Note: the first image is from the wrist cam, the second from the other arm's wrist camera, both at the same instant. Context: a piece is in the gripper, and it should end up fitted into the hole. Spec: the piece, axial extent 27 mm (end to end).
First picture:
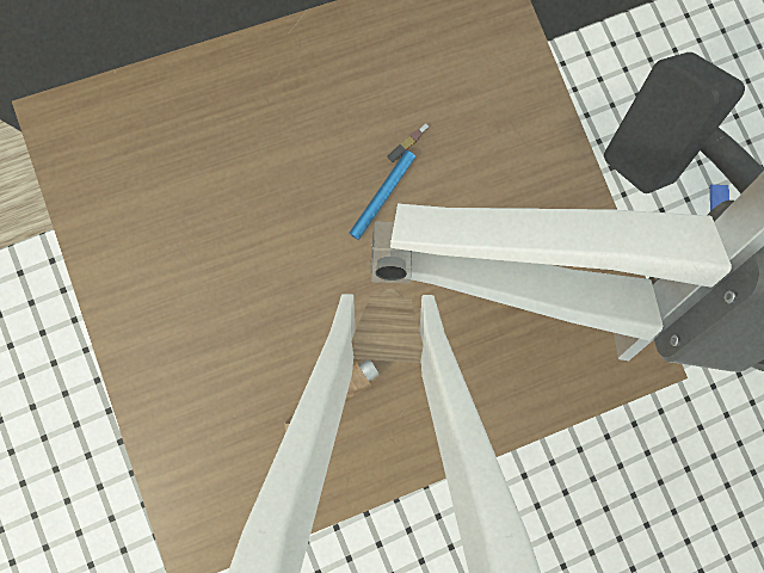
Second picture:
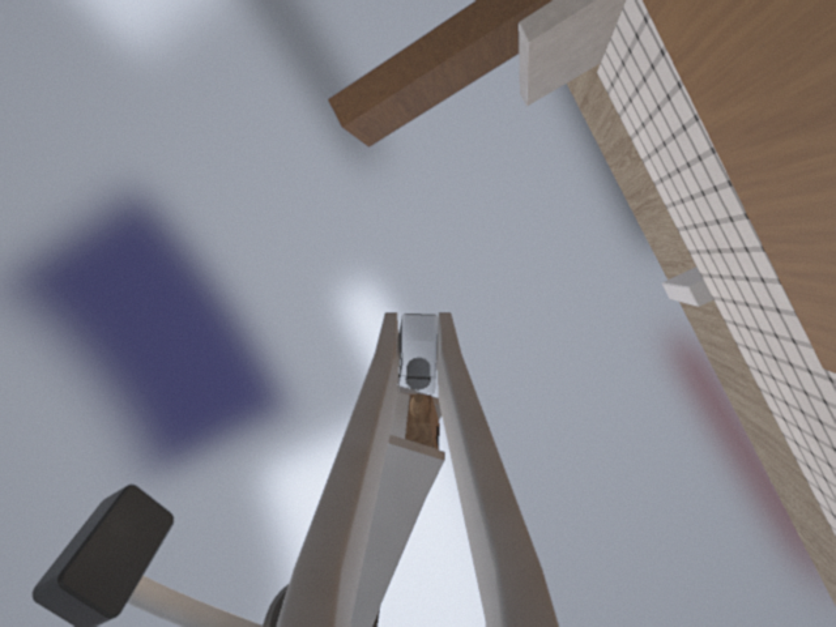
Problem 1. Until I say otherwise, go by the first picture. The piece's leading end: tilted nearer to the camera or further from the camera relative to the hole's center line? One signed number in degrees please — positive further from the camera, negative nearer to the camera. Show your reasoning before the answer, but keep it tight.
If it were straight, the piece would be seen about 55° from end-on
It's seen about 58° from end-on
Its rear end leans 58 - 55 = 3° further from the camera, so its leading end points nearer to the camera
Answer: -3
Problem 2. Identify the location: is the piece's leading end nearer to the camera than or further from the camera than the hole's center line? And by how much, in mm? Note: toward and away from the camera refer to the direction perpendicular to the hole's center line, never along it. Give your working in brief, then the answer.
The first picture: leading end at [391, 291], hole at [391, 273]
The second picture: leading end at [418, 397], hole at [418, 378]
Let g be the gap along the axis, d the offset away from the first picture's camera, and s the offset to the right in the first picture
s ≈ 0.4 mm
In the first picture it looks 7.1 mm out along the axis: 0.79 g + 0.61 d = 7.1
In the second picture it looks 0.3 mm across the axis (right is positive): 1.0 d - 0.04 s = 0.3
Solving: g = 8.7 mm, d = 0.3 mm
Answer: Further, 0.3 mm
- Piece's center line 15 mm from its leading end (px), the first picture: [389, 324]
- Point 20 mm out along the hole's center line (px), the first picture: [389, 314]
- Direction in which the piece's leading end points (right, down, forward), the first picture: [0.07, -0.84, 0.54]
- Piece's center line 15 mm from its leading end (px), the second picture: [420, 426]
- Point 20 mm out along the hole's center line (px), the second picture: [417, 419]
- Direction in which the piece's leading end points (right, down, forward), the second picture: [-0.04, -0.85, -0.53]
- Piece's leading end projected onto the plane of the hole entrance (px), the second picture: [419, 379]
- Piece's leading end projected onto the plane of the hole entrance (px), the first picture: [392, 274]
